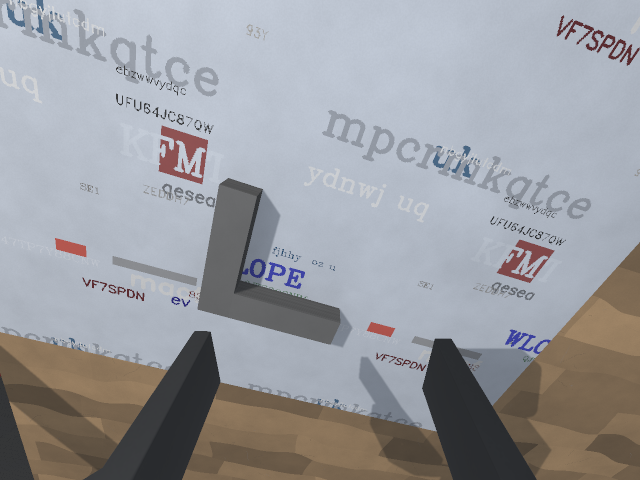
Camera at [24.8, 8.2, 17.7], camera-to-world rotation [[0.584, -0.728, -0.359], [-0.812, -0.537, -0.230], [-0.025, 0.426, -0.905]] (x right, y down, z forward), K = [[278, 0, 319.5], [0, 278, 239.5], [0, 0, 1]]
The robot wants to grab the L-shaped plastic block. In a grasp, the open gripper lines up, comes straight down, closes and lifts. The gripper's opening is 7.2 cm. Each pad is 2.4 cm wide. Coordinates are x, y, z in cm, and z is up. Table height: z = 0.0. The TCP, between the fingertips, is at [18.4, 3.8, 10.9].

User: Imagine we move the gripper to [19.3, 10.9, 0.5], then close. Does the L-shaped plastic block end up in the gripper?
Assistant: No
